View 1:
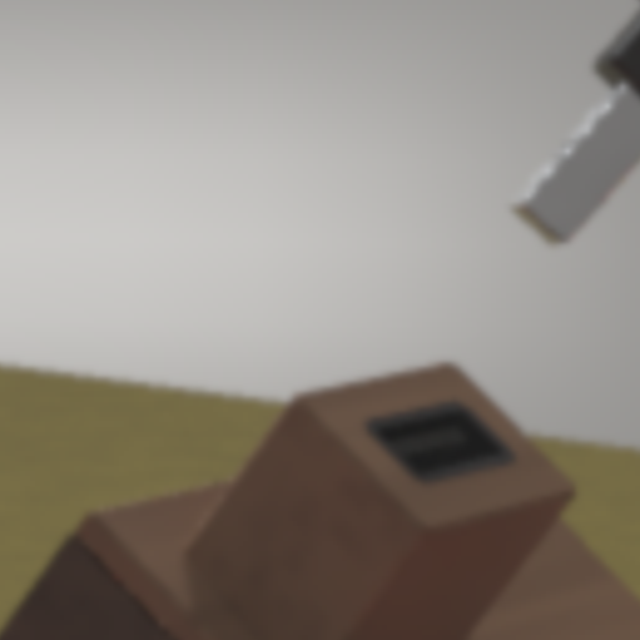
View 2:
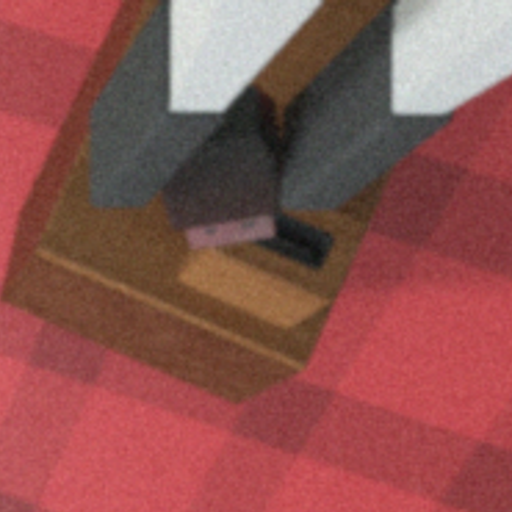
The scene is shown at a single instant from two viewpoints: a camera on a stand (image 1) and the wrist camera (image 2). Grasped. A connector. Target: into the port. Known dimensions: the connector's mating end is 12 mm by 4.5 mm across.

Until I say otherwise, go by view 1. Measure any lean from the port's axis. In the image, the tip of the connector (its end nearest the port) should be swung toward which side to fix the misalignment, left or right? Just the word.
right

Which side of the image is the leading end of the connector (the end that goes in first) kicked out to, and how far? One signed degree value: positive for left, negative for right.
5.1°

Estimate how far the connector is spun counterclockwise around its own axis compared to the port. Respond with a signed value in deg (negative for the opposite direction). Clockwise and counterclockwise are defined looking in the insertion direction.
23.2

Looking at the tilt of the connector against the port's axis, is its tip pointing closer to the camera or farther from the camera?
closer

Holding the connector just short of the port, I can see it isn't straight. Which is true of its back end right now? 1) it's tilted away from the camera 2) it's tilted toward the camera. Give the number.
1

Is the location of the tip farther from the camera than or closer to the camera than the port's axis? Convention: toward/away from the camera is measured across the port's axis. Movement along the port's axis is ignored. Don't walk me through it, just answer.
farther

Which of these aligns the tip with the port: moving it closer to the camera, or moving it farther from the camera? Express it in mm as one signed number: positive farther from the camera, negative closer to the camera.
-14.1
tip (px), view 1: (536, 226)
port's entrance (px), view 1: (440, 441)
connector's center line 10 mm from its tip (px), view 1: (625, 125)
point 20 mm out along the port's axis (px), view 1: (591, 237)
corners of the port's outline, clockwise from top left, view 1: (373, 429), (462, 409), (506, 453), (417, 475)
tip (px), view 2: (232, 229)
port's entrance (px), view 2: (289, 237)
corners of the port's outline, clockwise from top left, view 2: (261, 209), (329, 239), (317, 265), (249, 235)
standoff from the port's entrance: 12.0 mm
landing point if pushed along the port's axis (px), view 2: (202, 255)
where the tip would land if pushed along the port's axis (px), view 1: (448, 345)
